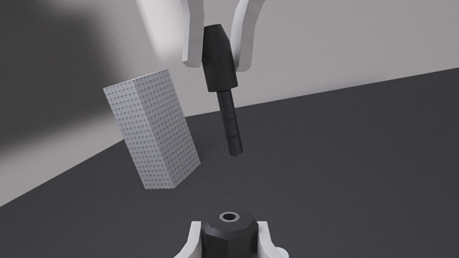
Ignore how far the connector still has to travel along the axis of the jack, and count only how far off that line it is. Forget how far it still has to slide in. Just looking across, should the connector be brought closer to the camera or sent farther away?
farther away

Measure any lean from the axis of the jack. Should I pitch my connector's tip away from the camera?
No.

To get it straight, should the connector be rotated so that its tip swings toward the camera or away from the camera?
Toward the camera

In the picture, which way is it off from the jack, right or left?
right

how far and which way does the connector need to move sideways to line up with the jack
3.2 mm left

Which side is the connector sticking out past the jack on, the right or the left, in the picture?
right

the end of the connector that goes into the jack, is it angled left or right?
right

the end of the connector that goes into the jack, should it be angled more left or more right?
left

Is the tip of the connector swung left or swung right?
It's swung right.
